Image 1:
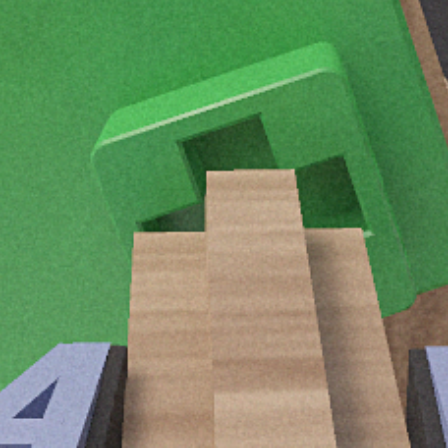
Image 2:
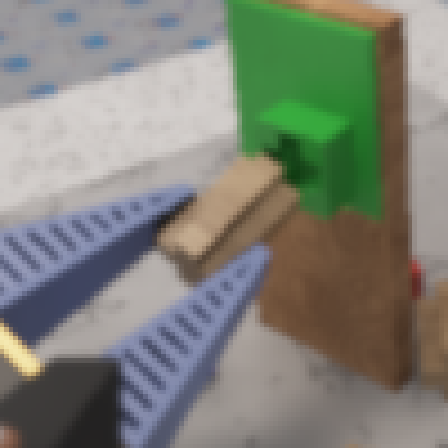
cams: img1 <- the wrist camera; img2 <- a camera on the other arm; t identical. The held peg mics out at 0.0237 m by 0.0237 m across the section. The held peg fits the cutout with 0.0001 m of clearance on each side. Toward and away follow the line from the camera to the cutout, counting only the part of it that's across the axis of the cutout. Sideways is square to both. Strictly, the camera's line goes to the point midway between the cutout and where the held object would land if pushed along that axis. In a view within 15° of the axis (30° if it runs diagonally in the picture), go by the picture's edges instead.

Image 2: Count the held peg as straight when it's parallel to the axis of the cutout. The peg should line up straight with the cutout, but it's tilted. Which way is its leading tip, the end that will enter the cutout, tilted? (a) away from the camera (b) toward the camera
b
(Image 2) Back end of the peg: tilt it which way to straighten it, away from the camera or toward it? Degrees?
Toward the camera, 12°
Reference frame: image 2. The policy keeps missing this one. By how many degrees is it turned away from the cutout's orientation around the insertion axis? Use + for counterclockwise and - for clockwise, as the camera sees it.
-20°
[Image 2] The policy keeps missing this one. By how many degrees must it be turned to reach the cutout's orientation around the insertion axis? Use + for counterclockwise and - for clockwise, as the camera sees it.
20°
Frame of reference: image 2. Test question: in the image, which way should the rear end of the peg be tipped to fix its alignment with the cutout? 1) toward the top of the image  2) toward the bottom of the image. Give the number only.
1
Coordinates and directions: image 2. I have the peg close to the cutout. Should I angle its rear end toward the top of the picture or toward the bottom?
Top
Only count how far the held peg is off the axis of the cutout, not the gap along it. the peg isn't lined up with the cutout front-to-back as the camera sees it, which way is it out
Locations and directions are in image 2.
back, away from the camera
